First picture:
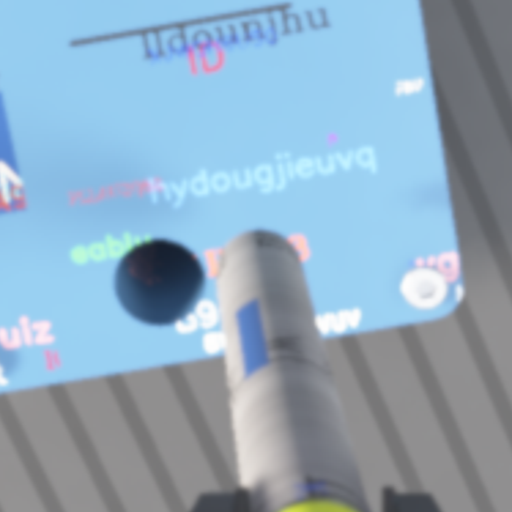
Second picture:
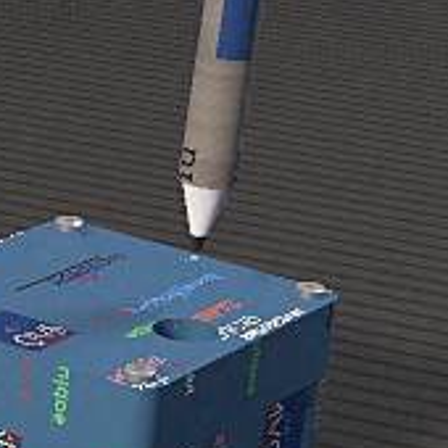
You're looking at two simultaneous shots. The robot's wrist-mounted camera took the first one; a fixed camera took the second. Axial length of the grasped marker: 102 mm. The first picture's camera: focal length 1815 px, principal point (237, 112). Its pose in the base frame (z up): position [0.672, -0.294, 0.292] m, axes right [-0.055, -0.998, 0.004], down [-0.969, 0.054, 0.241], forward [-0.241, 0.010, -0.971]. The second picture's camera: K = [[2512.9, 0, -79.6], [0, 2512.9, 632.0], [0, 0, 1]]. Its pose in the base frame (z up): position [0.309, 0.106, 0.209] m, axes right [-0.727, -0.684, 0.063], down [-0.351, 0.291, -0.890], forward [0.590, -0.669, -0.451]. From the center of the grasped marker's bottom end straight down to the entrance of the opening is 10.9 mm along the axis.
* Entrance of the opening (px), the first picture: (159, 282)
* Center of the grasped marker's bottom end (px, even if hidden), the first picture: (252, 237)
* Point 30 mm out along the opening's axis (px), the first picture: (151, 359)
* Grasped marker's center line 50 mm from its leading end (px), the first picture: (279, 375)
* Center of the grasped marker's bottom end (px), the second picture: (196, 251)
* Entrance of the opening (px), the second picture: (186, 330)
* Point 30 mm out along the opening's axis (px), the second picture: (203, 182)
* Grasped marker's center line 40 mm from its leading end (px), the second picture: (226, 52)
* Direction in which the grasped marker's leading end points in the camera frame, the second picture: [-0.10, 0.90, 0.42]
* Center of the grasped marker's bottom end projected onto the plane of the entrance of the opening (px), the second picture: (190, 302)
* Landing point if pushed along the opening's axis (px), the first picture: (251, 213)

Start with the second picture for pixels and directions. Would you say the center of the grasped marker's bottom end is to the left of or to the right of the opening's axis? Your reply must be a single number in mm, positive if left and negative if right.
-0.2

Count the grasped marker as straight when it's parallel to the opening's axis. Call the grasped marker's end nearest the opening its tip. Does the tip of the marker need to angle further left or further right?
Further right

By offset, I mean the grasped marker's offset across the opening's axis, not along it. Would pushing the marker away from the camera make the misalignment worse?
Yes

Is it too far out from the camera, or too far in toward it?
Too far out from the camera, 16.9 mm.

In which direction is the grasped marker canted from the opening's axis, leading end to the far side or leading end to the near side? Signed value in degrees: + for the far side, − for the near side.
-2

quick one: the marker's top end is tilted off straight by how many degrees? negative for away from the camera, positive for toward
-2°
